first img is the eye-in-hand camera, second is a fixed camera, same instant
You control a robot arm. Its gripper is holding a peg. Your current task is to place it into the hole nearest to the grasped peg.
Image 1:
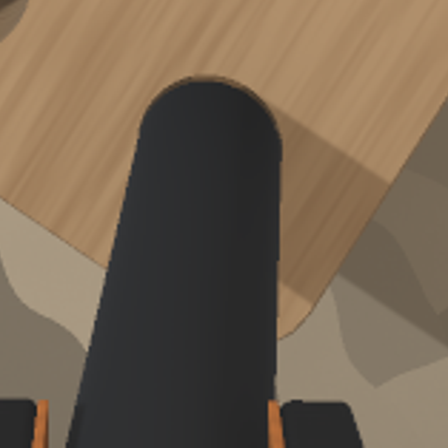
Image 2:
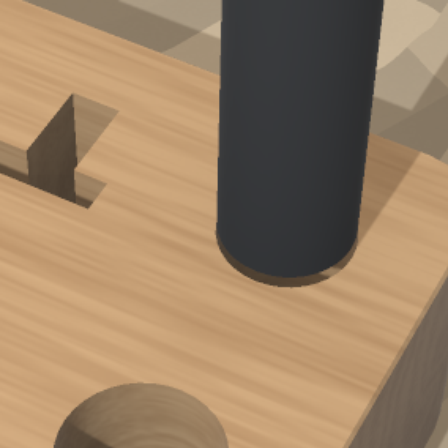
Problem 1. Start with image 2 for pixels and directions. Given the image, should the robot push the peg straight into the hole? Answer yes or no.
Yes. It's lined up and straight, so guide it straight in.
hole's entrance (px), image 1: (209, 147)
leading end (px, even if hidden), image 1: (209, 147)
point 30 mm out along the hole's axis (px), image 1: (195, 258)
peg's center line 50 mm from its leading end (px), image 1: (183, 353)
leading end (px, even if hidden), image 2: (286, 231)
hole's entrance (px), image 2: (287, 232)
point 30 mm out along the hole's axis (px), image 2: (298, 71)
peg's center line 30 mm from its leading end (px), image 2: (297, 71)
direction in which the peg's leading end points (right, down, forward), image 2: [-0.03, 0.59, 0.80]
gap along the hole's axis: 0.2 mm
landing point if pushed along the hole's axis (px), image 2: (286, 232)
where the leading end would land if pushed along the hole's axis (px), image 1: (209, 146)
